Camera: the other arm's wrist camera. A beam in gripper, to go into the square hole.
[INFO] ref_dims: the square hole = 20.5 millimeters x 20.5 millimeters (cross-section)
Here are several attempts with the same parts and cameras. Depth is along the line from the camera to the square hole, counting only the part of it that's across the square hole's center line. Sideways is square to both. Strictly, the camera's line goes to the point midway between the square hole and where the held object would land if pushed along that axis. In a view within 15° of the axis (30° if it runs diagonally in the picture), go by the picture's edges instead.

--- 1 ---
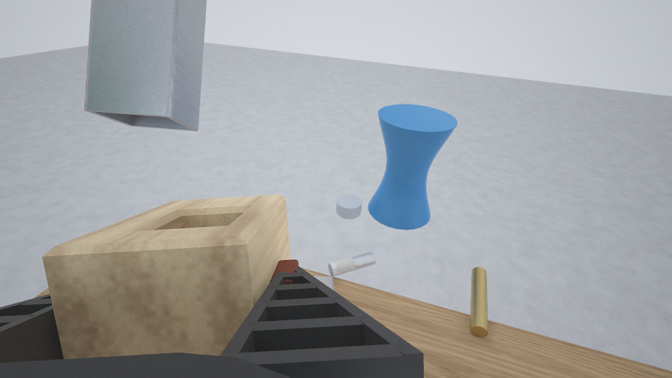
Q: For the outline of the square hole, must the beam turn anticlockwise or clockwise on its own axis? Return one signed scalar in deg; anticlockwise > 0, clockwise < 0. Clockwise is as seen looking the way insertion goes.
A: -4

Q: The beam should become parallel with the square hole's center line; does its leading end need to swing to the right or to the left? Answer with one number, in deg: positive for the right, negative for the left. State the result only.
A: 10

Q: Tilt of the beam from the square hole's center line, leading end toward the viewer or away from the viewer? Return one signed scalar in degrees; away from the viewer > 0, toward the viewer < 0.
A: -5

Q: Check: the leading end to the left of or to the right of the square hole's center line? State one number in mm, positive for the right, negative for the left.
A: -9.2
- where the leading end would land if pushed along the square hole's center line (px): (162, 219)
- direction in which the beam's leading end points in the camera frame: [-0.06, 1.00, 0.00]

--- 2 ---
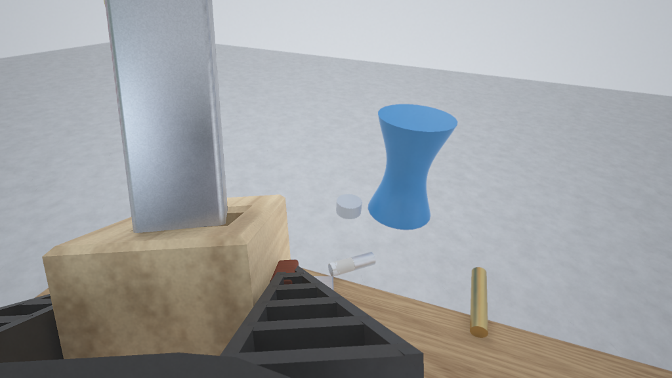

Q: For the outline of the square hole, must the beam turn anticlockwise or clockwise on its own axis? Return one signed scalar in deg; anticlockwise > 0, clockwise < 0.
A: -16

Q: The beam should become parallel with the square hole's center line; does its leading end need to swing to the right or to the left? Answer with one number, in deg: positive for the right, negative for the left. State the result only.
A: 2

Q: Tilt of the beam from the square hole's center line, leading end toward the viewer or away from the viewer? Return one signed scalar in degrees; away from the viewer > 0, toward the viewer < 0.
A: 1

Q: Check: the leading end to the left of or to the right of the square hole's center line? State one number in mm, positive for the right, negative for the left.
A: -3.1
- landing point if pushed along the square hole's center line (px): (187, 221)
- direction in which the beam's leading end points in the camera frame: [0.02, 0.99, 0.16]

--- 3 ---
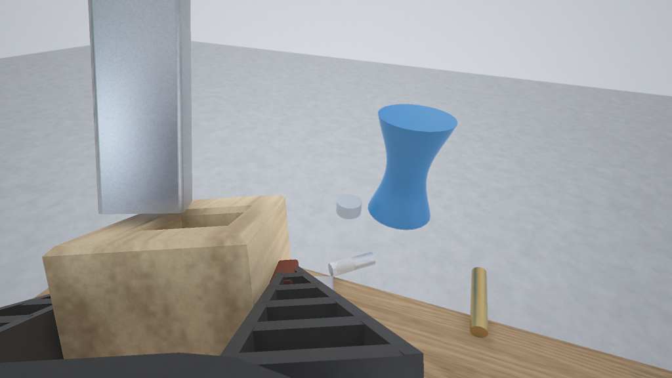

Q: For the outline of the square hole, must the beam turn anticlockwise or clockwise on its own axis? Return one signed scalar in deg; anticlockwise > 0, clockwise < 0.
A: -17

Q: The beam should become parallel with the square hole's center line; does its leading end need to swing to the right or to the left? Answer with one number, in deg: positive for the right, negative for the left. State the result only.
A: 6

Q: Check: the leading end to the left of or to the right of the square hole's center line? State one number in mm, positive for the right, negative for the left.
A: -11.7
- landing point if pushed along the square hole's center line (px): (152, 216)
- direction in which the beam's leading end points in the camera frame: [-0.05, 0.99, 0.13]

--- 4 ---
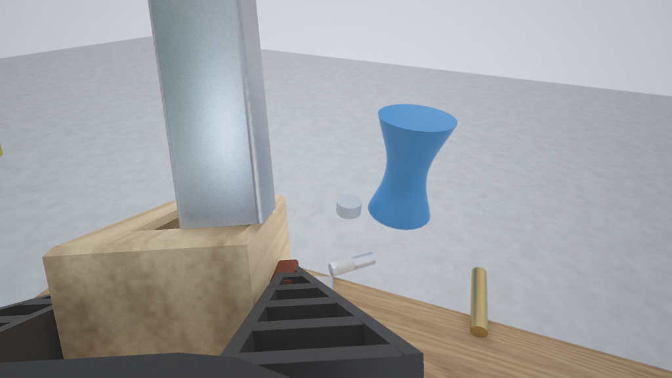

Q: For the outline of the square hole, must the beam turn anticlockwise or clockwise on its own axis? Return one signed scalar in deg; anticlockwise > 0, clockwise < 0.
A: -1

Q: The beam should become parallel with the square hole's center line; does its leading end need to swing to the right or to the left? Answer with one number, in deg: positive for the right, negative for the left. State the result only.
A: 0

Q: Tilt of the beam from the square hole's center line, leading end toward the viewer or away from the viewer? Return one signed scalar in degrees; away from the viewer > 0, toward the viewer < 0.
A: -1

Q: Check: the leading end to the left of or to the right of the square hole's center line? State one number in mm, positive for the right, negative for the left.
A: 8.5
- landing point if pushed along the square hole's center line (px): (233, 217)
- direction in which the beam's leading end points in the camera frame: [0.07, 0.99, 0.14]

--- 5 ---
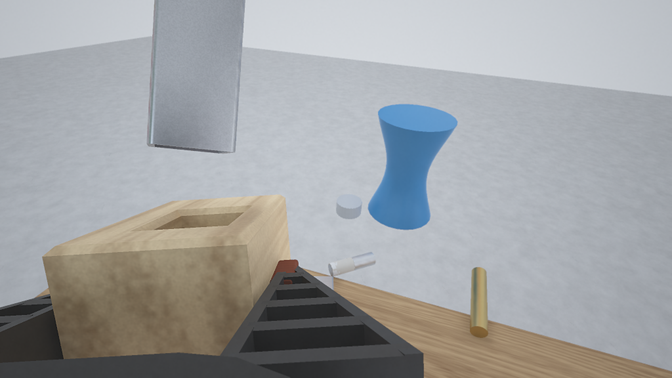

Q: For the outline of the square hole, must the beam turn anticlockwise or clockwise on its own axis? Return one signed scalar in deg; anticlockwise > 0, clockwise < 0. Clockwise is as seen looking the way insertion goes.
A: -29

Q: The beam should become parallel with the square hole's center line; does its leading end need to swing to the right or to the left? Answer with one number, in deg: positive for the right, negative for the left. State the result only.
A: 10

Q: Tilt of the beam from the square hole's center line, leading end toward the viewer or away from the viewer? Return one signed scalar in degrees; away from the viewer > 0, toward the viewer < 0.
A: -3

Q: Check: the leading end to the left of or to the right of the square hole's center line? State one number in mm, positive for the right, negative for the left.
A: 0.0
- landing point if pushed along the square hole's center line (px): (199, 216)
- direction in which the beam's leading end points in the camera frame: [-0.08, 1.00, 0.04]
